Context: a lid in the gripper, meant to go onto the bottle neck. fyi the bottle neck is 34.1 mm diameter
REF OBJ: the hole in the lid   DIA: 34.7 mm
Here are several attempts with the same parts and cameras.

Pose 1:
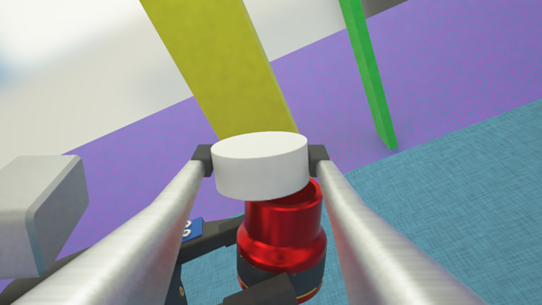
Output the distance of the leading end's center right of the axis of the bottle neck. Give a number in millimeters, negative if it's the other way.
-9.1
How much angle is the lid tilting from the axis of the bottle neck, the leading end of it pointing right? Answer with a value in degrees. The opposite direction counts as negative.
6.6
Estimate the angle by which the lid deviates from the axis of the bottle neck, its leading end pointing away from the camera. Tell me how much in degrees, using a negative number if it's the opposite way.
-5.7
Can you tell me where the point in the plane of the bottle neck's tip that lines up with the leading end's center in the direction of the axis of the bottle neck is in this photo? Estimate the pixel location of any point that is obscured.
(262, 187)

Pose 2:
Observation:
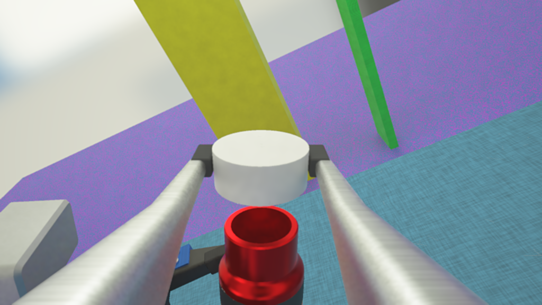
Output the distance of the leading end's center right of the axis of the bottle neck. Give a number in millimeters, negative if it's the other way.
0.0
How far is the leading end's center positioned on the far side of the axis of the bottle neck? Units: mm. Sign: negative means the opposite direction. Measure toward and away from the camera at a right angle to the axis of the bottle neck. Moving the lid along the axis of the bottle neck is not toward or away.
0.0
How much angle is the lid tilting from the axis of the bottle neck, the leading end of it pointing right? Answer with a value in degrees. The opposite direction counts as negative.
0.0
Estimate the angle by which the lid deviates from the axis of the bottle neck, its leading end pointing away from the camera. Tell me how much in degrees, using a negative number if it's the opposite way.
0.0
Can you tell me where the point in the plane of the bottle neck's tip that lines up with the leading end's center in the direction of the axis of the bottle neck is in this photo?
(261, 223)

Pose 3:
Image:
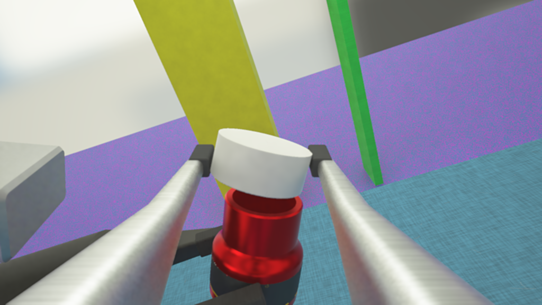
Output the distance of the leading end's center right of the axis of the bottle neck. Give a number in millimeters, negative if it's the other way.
-4.3
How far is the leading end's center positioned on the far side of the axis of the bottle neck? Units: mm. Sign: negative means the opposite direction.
-0.4
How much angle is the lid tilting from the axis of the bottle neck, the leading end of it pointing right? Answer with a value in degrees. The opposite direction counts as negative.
-7.1
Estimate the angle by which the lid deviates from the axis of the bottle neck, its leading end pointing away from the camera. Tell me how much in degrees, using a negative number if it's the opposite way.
-5.8
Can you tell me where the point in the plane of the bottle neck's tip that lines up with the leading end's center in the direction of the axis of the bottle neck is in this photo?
(254, 197)

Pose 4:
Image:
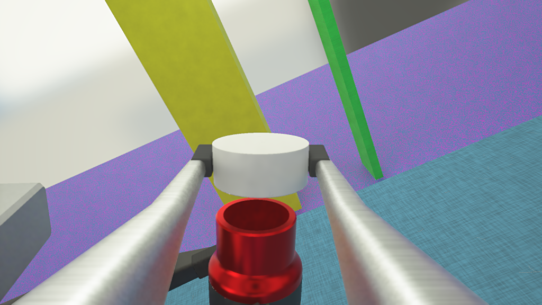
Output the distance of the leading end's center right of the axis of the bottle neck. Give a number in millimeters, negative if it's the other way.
1.7
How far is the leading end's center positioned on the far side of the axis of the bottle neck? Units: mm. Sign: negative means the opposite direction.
5.3
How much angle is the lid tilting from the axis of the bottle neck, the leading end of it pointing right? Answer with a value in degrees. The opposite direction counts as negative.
1.1
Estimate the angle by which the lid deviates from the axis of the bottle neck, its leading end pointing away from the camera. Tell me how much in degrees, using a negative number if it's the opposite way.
-2.7
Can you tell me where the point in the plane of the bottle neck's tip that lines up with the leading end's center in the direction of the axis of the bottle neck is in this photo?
(260, 207)

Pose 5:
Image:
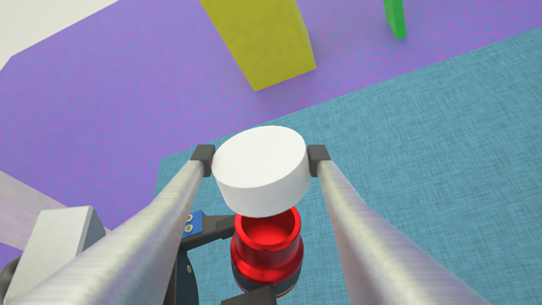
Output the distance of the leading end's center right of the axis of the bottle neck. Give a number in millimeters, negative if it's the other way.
-1.2
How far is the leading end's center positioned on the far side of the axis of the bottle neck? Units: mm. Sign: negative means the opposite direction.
-1.9
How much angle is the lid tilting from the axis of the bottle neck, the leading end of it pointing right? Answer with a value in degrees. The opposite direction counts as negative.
13.8
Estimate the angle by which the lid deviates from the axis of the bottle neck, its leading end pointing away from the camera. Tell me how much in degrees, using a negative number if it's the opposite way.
-5.3
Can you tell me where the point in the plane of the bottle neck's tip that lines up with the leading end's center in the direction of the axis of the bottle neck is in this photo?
(265, 223)

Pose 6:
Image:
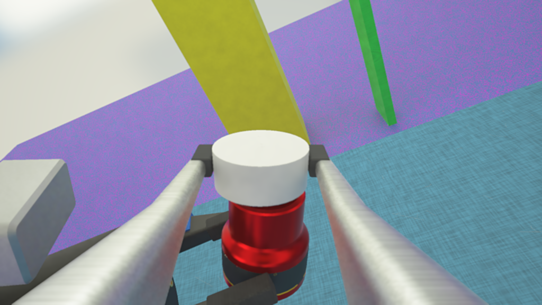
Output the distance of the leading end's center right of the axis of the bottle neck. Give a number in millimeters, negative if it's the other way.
-2.7
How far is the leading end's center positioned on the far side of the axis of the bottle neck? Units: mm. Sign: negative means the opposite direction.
-0.4
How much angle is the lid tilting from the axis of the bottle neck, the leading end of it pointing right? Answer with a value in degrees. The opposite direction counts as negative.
1.7
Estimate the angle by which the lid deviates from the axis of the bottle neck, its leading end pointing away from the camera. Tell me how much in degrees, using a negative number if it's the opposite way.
-4.5
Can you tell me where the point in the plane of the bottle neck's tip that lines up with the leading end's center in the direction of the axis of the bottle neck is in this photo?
(260, 190)
